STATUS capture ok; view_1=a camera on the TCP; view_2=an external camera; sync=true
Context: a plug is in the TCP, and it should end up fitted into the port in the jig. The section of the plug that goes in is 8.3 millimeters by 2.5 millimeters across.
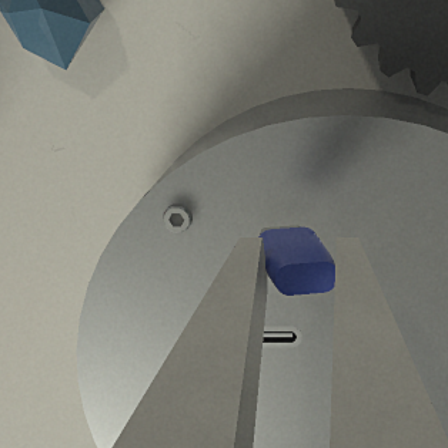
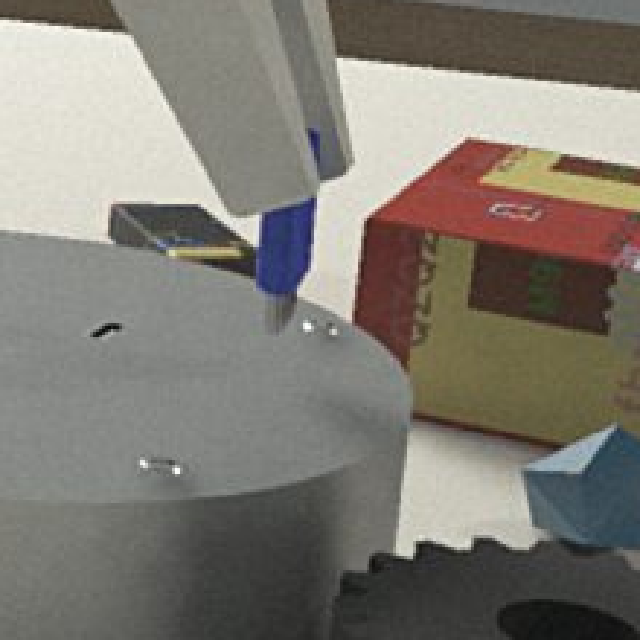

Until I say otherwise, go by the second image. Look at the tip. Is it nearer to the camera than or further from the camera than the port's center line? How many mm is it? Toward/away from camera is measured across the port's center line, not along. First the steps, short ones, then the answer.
The second image: tip at (279, 321), port at (106, 331)
The first image: tip at (281, 232), port at (276, 336)
Let g be the gap along the axis, d the offset away from the second image's camera, and s the offset to the right in the second image
s ≈ 24.1 mm
In the second image it looks 3.9 mm out along the axis: 0.95 g + 0.3 d - 0.01 s = 3.9
In the first image it looks -3.4 mm across the axis (right is positive): -0.86 d - 0.51 s = -3.4
Solving: g = 7.6 mm, d = -10.3 mm
So: 10.3 mm nearer
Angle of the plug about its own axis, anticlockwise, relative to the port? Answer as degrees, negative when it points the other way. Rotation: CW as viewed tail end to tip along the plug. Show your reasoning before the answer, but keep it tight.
Across its tip, its midline runs from (271, 319) to (288, 323)
Matched to the port, that would run from (271, 319) to (288, 323)
So it's rolled about 0°
So: 0
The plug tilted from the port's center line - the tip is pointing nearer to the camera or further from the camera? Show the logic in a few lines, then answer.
If it were straight, the plug would be seen about 73° from end-on
It's seen about 59° from end-on
Its tail end leans 73 - 59 = 14° nearer to the camera, so its tip points further from the camera
So: Further
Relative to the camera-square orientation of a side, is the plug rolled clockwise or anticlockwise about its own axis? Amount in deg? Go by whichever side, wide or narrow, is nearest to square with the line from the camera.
17° clockwise
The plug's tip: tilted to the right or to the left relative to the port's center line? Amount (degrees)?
2° right
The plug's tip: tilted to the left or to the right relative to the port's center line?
Right
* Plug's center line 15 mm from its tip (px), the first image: (294, 255)
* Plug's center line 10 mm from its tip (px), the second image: (284, 258)
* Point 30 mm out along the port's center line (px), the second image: (126, 128)
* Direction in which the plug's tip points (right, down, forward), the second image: [-0.04, 0.92, 0.40]
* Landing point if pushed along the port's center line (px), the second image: (273, 373)
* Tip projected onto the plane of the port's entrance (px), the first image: (284, 220)
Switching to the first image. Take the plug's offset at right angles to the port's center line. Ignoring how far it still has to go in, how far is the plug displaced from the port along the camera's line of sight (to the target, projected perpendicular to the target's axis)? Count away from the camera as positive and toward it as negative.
-26.0 mm
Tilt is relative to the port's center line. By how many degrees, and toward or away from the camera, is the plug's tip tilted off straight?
6 degrees, away from the camera.
